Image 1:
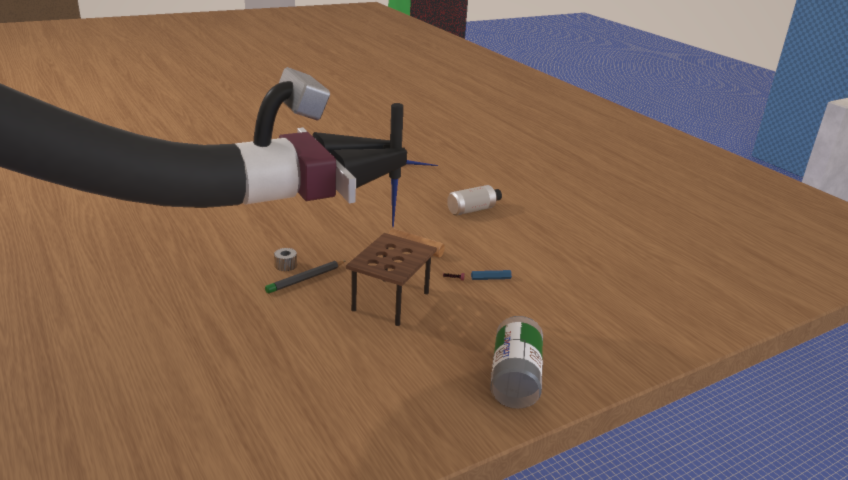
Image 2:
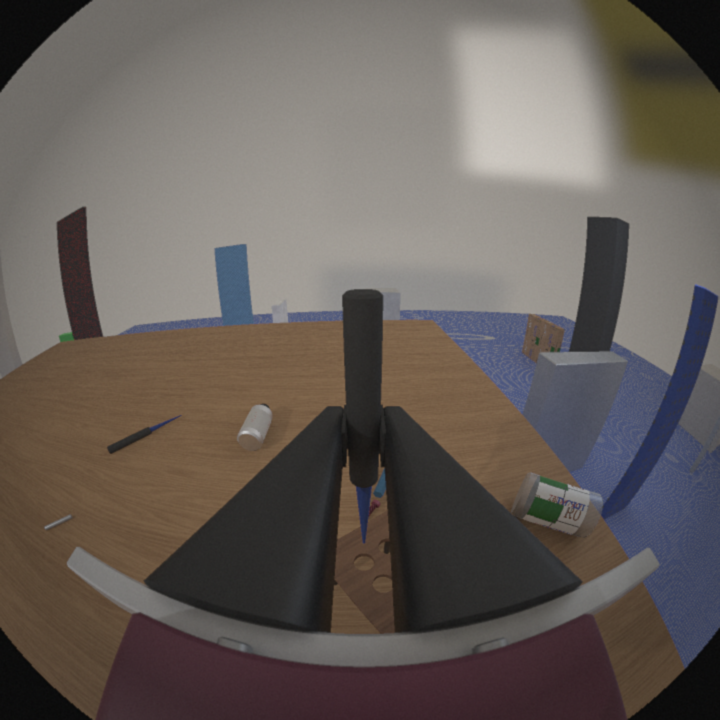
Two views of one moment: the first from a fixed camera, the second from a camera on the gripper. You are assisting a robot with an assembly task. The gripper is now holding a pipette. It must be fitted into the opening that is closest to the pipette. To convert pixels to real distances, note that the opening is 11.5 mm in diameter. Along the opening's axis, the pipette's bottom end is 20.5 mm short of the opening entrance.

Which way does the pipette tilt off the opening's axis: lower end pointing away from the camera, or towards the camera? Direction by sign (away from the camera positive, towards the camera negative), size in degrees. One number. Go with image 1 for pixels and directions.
0
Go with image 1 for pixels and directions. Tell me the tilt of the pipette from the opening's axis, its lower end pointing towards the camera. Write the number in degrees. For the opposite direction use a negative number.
0
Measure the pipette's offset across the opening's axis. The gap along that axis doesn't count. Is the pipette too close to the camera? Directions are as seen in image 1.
No.
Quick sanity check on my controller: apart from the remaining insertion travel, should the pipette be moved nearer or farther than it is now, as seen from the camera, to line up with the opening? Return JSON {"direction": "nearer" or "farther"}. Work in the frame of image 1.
{"direction": "nearer"}
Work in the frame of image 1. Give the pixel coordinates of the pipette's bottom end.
(392, 227)
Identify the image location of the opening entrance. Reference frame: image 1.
(390, 246)
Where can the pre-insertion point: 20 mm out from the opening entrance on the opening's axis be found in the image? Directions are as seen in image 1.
(391, 227)
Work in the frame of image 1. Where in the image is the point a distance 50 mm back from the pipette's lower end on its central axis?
(394, 178)
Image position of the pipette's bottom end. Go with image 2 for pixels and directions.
(363, 542)
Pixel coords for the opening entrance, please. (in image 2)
(363, 561)
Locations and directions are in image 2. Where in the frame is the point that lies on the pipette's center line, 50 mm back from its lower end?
(363, 480)
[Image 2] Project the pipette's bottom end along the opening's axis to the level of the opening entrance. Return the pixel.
(363, 559)
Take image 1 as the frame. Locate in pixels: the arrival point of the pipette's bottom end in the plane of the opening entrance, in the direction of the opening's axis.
(392, 246)
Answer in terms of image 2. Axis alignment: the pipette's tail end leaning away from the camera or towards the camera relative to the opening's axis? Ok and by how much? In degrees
0°
